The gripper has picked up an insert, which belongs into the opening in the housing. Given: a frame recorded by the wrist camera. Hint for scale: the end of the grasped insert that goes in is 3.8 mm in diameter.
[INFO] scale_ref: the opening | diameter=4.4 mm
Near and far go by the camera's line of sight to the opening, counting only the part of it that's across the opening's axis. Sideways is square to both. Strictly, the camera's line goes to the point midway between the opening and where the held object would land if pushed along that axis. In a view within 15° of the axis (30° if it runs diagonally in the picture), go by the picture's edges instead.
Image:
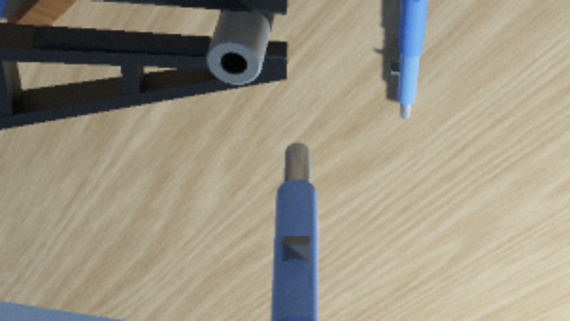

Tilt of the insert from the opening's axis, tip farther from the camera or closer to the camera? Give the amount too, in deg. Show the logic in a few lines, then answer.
If it were straight, the insert would be seen about 38° from end-on
It's seen about 34° from end-on
Its back end leans 38 - 34 = 4° closer to the camera, so its tip points farther from the camera
Answer: Farther, 4 deg
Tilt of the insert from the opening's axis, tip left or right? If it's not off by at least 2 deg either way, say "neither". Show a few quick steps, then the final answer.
Tip at (297, 151)
30 mm back along its center line: (295, 274)
If it were straight, that would be at (273, 282)
The difference has a component of 18.6 px right
At about 7.63 px/mm, that's 18.6 / 7.63 = 2.4 mm
Its back end leans asin(2.4 / 30) = 5° that way, so its tip points left
Answer: Left
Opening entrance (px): (233, 63)
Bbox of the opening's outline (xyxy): [220, 53, 246, 73]
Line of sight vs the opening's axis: 34 deg
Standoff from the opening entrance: 27.3 mm
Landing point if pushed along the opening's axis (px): (314, 60)
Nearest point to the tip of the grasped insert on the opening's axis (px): (206, 155)
